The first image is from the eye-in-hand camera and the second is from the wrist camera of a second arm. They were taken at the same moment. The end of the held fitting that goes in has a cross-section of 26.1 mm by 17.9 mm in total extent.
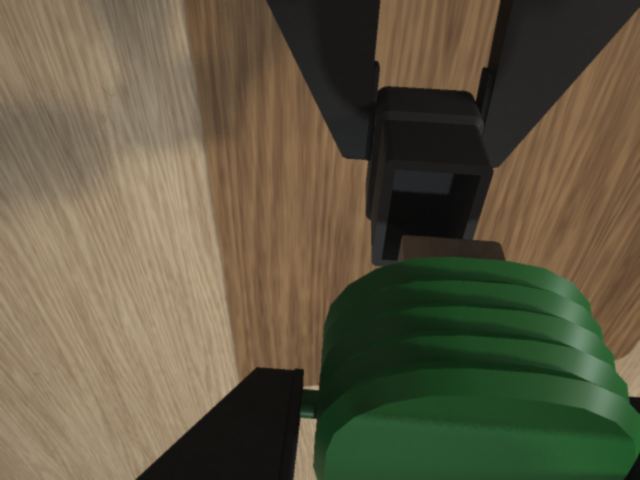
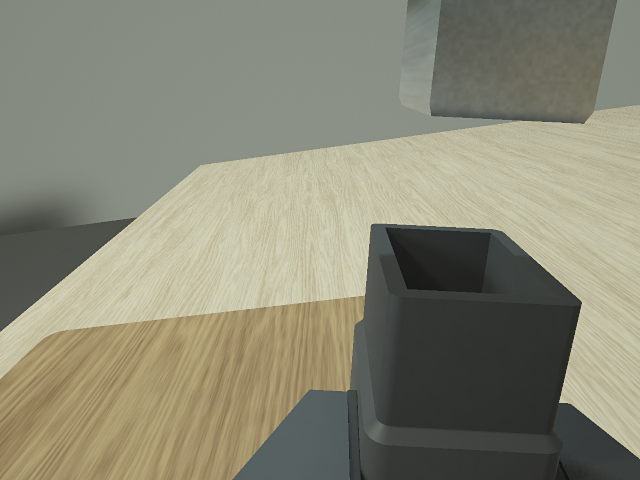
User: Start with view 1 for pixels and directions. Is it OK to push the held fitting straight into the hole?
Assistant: Yes. It's lined up and straight, so guide it straight in.
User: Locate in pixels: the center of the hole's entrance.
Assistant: [427, 220]
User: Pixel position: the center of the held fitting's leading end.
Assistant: [436, 284]
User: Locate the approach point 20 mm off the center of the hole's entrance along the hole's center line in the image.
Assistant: [436, 282]
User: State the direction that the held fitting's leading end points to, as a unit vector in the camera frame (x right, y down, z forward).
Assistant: [0.07, -0.65, 0.76]
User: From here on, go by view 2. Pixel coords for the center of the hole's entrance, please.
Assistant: [456, 256]
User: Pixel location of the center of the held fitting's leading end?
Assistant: [476, 112]
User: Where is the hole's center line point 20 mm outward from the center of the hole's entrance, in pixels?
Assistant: [475, 117]
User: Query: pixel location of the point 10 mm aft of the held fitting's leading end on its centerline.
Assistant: [487, 32]
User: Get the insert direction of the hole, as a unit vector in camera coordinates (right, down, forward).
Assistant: [-0.05, 0.95, 0.31]
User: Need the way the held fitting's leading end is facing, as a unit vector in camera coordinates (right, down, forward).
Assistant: [-0.05, 0.95, 0.31]
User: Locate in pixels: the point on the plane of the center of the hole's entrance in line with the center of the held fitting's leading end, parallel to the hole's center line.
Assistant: [456, 255]
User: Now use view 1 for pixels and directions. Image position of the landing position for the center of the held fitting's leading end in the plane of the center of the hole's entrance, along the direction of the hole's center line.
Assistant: [427, 221]
